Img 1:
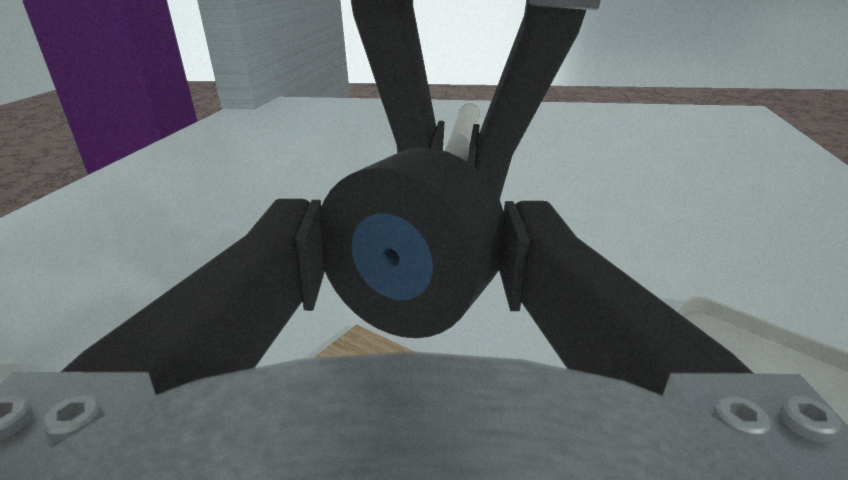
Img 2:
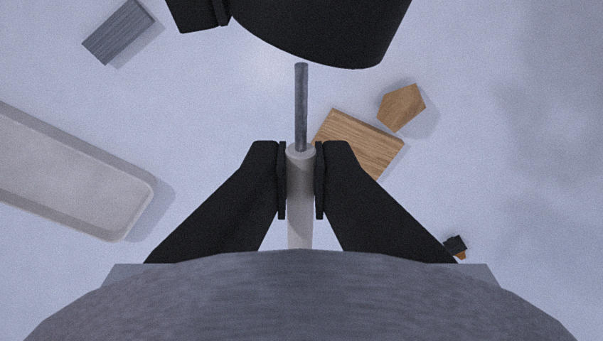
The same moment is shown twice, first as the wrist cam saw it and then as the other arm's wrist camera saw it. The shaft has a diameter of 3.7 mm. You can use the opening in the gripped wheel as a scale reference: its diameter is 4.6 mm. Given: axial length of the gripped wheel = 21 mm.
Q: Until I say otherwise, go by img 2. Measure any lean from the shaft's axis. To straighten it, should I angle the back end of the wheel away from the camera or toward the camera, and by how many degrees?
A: Away from the camera, 2 degrees
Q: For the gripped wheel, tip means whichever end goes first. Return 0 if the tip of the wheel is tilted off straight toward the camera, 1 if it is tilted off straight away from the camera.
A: 1
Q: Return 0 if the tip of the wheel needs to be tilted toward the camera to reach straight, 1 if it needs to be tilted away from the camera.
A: 0
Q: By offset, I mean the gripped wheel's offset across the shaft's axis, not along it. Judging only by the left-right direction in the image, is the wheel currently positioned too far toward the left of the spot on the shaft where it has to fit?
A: No
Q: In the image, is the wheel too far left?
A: No
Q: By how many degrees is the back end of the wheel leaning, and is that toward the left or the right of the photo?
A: 18°, toward the right.
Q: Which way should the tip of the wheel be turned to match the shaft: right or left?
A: Right
